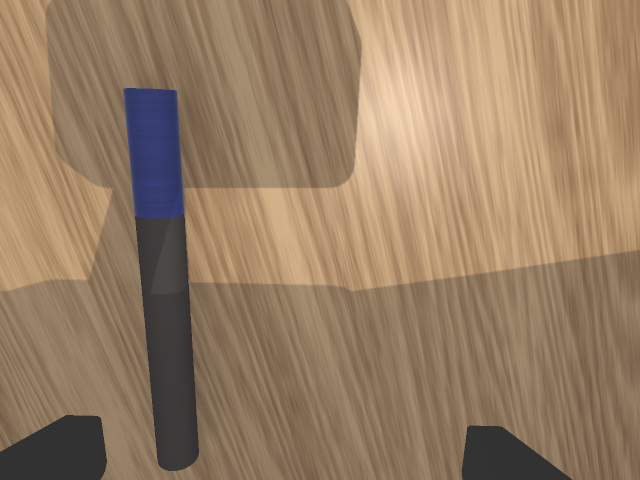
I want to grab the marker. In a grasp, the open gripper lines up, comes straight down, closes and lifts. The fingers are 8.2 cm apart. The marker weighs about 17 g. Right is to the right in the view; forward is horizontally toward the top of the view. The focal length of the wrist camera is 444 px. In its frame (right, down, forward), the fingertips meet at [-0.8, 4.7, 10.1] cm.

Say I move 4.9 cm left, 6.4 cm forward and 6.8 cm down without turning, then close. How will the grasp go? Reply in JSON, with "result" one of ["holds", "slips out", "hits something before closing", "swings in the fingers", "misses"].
{"result": "holds"}
